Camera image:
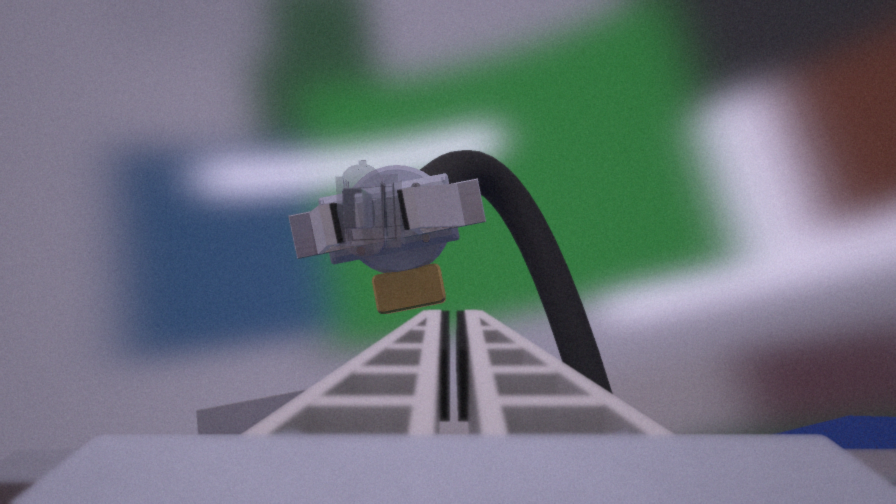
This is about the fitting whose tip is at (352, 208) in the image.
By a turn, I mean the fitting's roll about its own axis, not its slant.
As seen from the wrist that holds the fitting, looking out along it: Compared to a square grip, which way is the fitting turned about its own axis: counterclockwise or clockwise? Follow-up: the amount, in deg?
Counterclockwise, 8°

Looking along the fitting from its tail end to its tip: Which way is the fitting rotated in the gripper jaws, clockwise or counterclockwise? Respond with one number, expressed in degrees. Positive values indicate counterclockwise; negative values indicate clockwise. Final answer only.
8

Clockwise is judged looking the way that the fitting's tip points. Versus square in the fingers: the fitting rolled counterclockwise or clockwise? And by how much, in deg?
Counterclockwise, 8°

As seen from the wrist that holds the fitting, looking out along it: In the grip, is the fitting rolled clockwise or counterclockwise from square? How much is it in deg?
Counterclockwise, 8°
